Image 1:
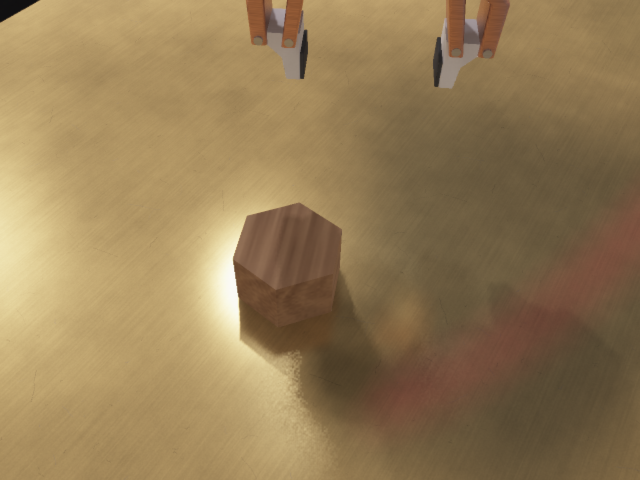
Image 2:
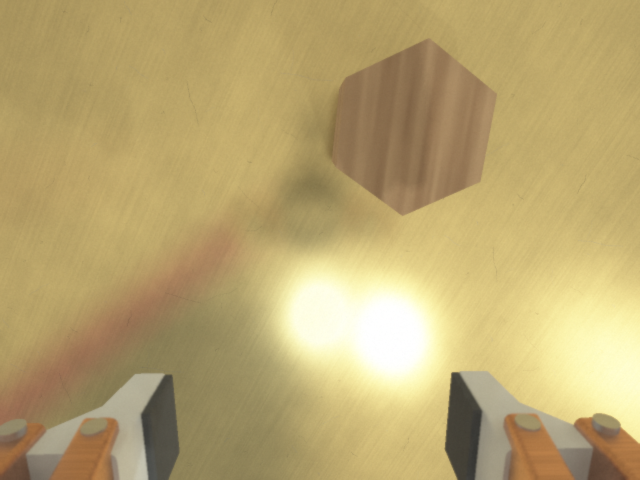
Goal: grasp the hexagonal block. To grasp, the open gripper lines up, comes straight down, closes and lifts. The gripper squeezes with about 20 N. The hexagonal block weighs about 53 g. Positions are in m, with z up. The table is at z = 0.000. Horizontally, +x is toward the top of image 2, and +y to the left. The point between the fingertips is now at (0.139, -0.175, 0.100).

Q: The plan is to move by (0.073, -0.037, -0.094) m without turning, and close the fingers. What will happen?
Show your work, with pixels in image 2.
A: Open fingertips: (320, 117) and (479, 117)
Their height above the table: 0.007 m
Way in: clear.
The fingers overlap it by 0.029 m from their tips.
Width at the pads: 0.055 m
Once gripped, the pads press on it head-on.
Weight: about 53 g
Center of mass: (404, 131), 0.006 m horizontally from the middle of where it's gripped
The pads can hold that.
Answer: It's held firmly, and lifts cleanly.
